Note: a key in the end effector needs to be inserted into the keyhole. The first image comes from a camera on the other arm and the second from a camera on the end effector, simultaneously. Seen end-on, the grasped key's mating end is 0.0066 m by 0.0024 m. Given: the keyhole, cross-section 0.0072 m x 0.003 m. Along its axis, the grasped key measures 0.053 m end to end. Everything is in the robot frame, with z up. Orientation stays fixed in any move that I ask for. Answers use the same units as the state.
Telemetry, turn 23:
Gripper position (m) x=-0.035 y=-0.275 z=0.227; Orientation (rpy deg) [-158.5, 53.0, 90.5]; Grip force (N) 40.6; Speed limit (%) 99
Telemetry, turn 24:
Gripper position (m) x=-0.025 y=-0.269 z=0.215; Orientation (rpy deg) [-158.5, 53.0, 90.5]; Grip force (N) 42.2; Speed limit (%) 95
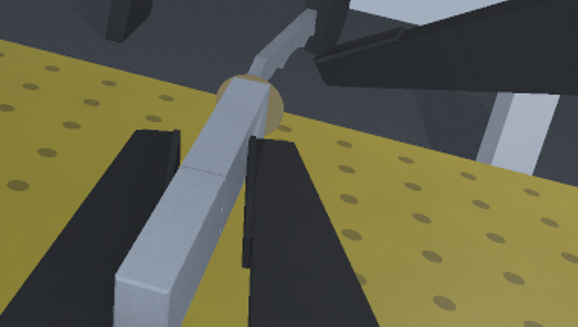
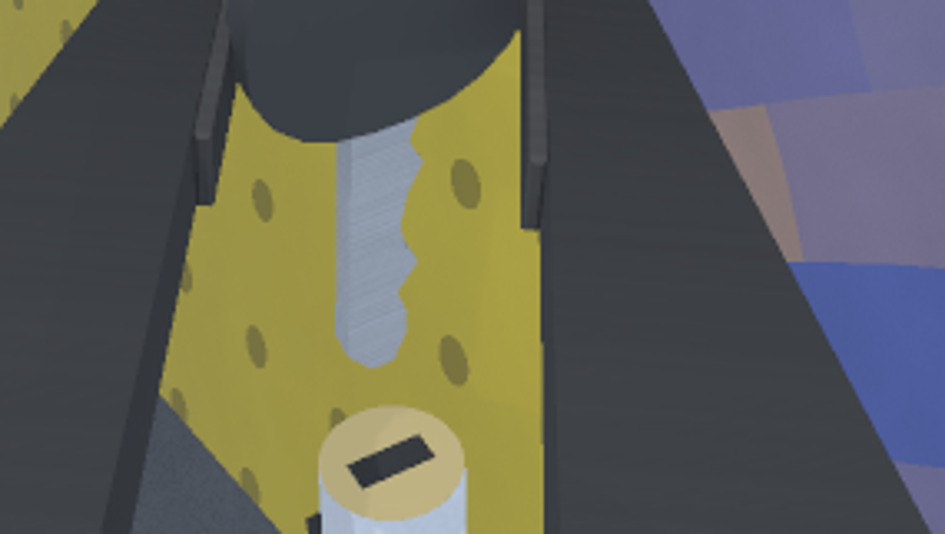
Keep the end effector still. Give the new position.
x=-0.025 y=-0.269 z=0.215
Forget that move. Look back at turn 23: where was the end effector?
x=-0.035 y=-0.275 z=0.227
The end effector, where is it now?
x=-0.025 y=-0.269 z=0.215
